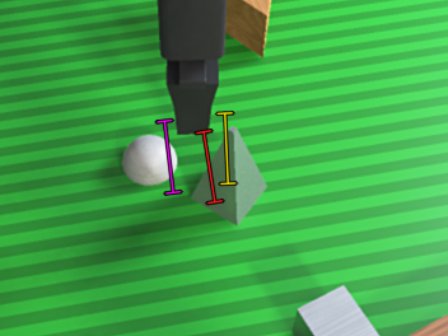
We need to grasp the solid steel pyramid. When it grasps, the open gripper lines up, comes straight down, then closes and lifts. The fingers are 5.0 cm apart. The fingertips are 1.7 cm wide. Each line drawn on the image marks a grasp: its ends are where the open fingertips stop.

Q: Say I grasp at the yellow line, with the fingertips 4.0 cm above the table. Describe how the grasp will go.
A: It's held firmly, and lifts cleanly.
